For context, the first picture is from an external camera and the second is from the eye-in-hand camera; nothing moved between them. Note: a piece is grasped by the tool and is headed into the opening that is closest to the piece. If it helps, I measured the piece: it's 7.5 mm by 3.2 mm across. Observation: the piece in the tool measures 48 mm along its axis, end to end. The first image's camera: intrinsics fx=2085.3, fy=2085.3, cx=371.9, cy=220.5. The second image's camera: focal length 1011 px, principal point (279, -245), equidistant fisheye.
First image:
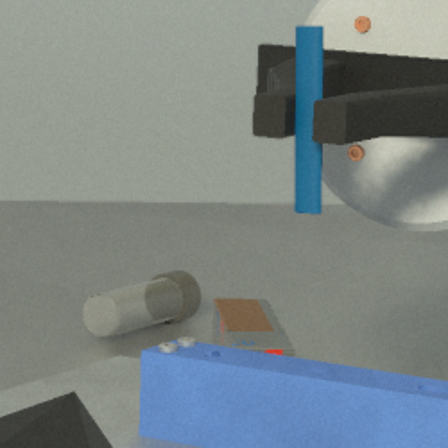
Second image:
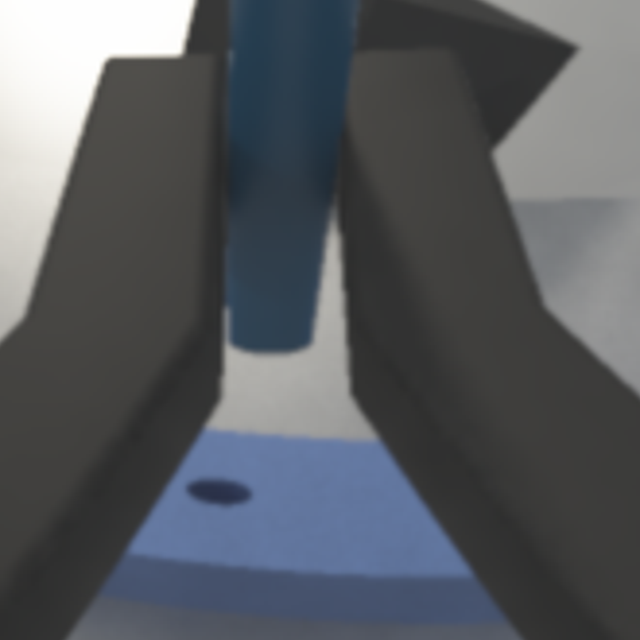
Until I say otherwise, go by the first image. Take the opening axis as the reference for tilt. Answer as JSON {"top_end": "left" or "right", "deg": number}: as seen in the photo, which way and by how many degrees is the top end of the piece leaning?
{"top_end": "left", "deg": 2}

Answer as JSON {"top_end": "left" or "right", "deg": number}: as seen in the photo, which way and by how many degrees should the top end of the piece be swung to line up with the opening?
{"top_end": "right", "deg": 2}

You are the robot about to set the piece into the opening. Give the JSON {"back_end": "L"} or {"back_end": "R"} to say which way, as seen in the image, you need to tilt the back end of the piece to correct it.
{"back_end": "R"}

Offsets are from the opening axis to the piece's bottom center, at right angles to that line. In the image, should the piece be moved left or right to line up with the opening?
Right

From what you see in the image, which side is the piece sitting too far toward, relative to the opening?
The left

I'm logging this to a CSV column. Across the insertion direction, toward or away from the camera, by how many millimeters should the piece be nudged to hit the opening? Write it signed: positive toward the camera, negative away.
4

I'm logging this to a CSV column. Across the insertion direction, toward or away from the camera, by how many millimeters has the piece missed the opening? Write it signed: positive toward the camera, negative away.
-4

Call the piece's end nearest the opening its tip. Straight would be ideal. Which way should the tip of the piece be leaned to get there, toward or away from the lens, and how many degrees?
Away from the lens, 2°
